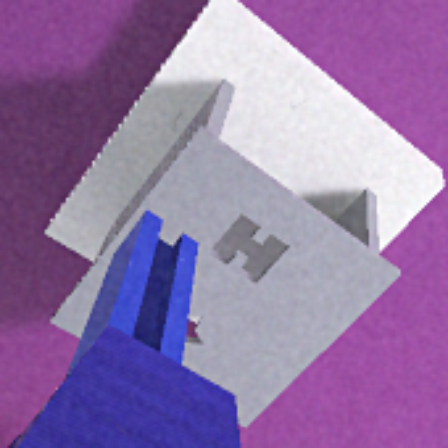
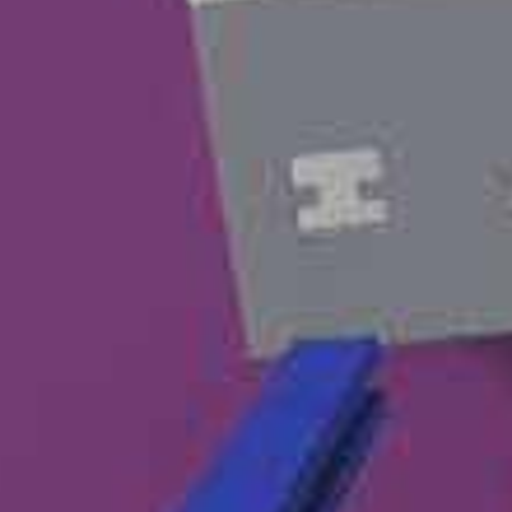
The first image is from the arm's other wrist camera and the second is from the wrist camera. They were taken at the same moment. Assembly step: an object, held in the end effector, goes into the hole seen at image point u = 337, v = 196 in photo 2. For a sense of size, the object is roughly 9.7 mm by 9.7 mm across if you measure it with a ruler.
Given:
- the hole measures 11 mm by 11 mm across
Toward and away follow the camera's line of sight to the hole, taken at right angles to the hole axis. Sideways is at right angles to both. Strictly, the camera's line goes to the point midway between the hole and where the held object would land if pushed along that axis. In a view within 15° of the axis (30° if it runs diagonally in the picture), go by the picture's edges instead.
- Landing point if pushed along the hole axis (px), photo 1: (174, 200)
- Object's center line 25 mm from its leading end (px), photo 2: (271, 494)
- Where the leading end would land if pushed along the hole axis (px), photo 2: (353, 316)
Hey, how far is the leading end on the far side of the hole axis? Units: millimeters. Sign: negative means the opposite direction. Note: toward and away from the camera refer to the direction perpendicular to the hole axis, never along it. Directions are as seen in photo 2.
15
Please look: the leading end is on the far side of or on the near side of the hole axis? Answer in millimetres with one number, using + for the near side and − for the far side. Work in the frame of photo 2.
-15
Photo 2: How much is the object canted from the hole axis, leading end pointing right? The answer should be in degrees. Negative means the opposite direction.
11
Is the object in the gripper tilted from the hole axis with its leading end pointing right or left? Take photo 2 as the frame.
Right
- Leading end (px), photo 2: (342, 375)
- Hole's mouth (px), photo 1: (249, 249)
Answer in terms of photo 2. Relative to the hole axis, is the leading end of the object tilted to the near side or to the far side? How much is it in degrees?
Near side, 5°
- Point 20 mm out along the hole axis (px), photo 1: (237, 309)
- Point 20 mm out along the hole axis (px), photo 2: (320, 248)
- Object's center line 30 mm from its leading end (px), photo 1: (135, 327)
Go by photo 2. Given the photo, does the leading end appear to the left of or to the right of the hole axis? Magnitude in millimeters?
Right, 6 mm
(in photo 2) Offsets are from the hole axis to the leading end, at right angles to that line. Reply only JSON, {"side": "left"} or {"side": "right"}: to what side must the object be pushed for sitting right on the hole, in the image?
{"side": "left"}
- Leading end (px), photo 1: (156, 248)
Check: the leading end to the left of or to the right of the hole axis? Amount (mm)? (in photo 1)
Left, 15 mm
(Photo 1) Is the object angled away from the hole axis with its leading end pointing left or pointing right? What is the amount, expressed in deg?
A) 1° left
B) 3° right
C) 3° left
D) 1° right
C
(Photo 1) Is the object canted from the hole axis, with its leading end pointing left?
Yes
